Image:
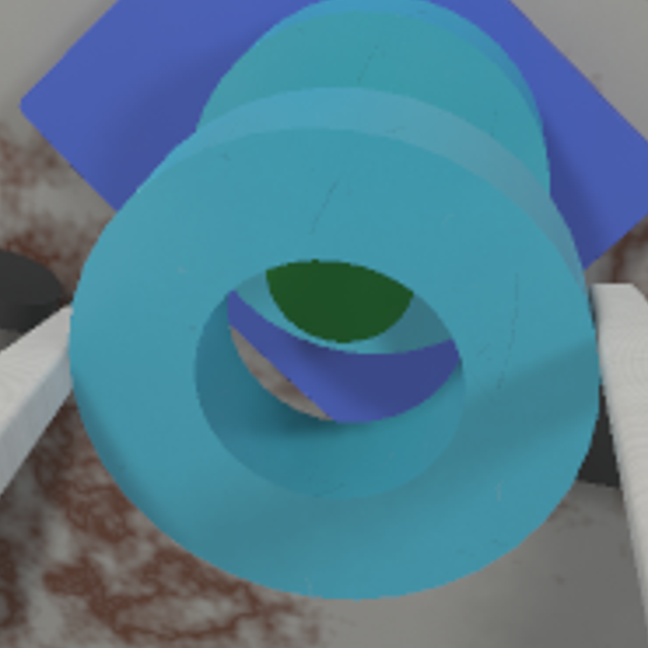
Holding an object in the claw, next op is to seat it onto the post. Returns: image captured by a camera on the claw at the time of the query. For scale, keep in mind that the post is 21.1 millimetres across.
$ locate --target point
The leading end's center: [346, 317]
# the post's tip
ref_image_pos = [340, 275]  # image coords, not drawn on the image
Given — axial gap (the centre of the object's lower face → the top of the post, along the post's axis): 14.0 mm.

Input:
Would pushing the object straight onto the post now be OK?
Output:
Yes. It's lined up and straight, so slide it straight on.
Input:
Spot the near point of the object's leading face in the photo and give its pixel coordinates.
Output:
[413, 98]
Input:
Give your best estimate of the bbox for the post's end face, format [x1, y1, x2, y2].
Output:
[266, 204, 414, 342]
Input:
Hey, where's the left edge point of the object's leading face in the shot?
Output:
[120, 243]
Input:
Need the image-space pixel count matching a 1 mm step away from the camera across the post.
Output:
6.5
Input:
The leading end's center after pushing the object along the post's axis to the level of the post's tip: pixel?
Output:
[357, 278]
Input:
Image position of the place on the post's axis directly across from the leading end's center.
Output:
[327, 313]
